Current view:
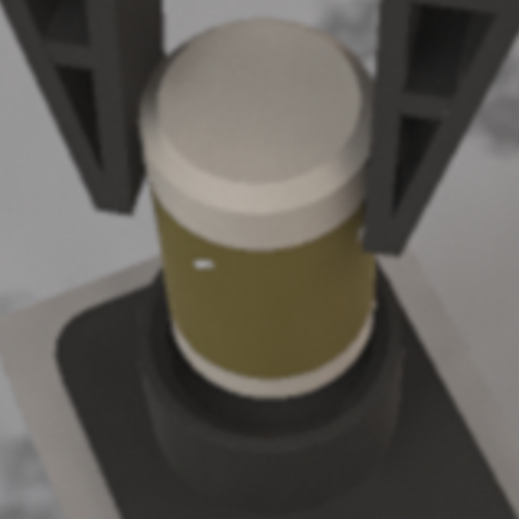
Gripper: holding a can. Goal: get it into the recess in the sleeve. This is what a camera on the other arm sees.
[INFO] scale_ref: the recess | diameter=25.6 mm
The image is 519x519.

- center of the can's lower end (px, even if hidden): x=272, y=316
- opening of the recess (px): x=269, y=328
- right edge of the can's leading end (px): x=355, y=310
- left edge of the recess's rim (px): x=165, y=336
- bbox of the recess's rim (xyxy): [165, 239, 373, 422]
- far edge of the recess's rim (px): x=263, y=239
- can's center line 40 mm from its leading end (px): x=259, y=113
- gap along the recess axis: 5.4 mm
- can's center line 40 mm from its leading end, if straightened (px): x=259, y=122
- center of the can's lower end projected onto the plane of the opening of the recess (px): x=274, y=337
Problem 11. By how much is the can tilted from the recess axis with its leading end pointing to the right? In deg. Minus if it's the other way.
0
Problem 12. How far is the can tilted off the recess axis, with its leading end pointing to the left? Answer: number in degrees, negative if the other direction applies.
0
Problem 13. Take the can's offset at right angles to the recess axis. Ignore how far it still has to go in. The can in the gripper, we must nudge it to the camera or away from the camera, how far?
Away from the camera, 1.3 mm.
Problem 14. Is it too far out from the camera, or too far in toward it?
Too far in toward the camera, 1.3 mm.
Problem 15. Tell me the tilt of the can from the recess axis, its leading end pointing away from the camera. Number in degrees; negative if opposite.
-1
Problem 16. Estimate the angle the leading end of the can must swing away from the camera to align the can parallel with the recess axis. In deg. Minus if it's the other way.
1
